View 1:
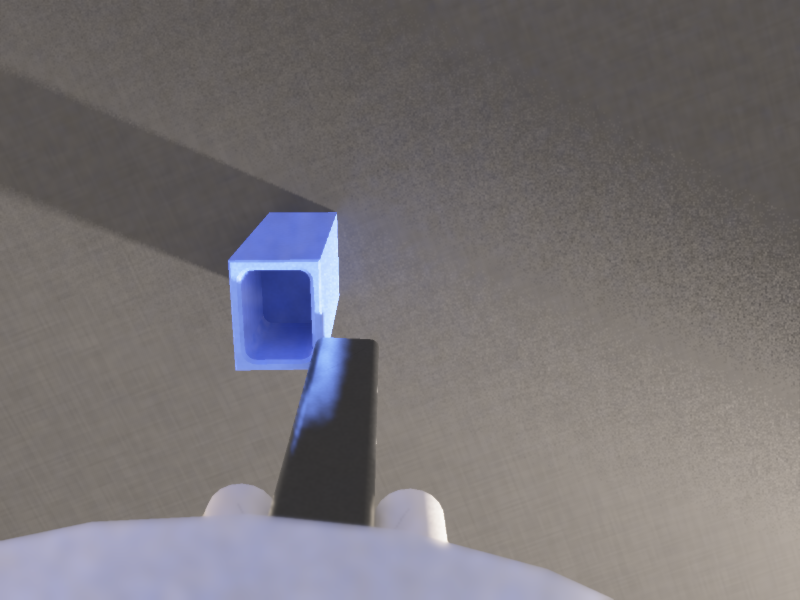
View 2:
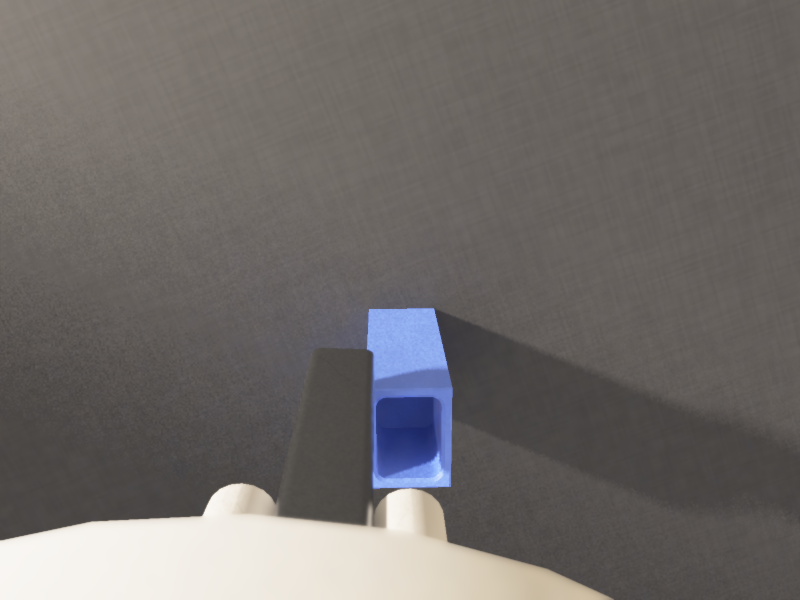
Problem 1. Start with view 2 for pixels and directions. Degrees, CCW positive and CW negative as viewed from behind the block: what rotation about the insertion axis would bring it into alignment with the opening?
3°
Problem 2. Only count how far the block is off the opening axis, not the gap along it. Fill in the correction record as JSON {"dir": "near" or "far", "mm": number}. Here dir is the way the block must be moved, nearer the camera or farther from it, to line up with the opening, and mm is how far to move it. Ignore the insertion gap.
{"dir": "far", "mm": 12.4}
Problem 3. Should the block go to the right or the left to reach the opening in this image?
The right
